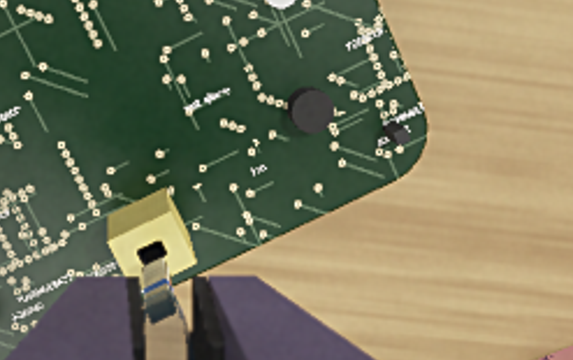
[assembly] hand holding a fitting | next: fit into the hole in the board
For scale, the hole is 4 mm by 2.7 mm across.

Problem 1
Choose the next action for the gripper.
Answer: It's lined up and straight, so guide it straight in.
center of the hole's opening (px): [152, 252]
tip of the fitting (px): [155, 268]
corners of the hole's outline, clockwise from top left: [136, 250], [160, 239], [168, 254], [143, 266]
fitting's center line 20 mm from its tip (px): [162, 320]
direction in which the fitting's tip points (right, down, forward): [-0.04, -0.21, 0.98]
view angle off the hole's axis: 18°
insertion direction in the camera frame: [-0.04, -0.21, 0.98]
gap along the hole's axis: 7.1 mm
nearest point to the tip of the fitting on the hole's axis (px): [154, 267]
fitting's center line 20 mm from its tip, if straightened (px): [162, 320]
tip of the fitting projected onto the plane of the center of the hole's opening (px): [153, 253]
